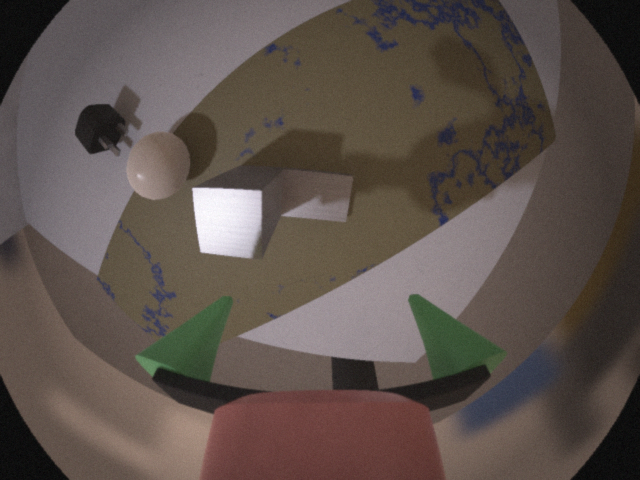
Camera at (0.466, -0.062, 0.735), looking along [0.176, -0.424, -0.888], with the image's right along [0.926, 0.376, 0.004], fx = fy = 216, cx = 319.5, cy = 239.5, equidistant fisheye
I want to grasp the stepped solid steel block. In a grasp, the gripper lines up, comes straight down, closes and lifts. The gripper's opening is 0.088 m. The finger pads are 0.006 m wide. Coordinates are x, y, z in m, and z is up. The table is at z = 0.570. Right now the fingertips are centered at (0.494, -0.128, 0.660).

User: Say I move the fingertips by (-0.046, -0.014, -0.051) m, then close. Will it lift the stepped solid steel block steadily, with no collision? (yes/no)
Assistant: no

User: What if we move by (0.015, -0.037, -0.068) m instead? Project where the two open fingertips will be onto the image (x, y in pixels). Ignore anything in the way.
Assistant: (267, 279) and (371, 278)

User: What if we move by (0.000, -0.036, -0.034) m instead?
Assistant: (240, 301) and (363, 301)
